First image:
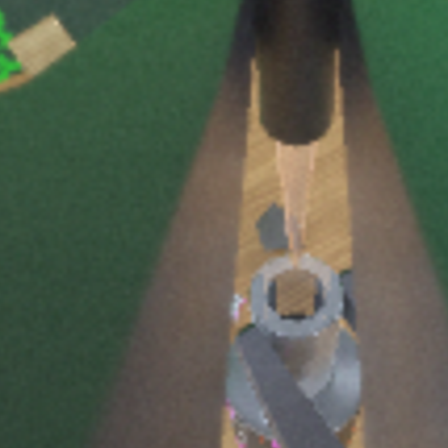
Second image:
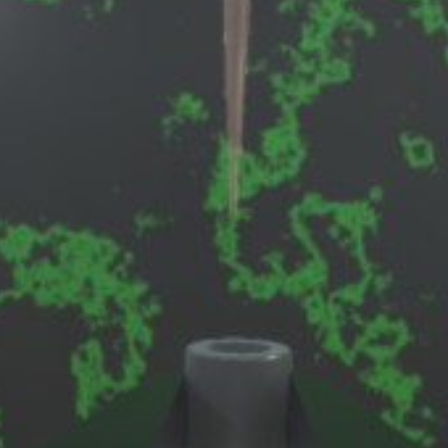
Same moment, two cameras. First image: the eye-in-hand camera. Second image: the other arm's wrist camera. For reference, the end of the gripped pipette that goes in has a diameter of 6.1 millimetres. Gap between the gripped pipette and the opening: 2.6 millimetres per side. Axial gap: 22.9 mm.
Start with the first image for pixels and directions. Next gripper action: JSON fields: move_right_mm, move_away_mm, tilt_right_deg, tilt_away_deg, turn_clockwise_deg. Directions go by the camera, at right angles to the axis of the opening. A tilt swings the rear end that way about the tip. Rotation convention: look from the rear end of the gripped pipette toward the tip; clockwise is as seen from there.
{"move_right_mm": 0.1, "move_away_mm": 2.6, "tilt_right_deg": 0, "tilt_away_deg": 0, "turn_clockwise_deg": 0}
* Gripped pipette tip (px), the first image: (295, 265)
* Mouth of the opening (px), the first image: (296, 294)
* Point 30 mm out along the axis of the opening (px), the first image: (296, 236)
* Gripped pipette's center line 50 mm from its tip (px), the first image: (296, 129)
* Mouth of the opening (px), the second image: (238, 347)
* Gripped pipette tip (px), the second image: (232, 215)
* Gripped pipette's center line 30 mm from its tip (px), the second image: (236, 43)
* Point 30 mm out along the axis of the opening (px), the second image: (242, 174)
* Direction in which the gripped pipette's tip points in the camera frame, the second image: [-0.02, 1.00, 0.05]
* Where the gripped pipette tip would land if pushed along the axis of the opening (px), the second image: (229, 349)
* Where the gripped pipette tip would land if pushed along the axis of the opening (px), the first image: (295, 306)

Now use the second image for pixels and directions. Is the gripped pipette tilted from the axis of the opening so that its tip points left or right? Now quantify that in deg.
0°

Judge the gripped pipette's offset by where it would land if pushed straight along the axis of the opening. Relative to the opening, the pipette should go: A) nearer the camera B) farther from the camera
B

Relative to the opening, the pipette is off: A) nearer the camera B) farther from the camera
A
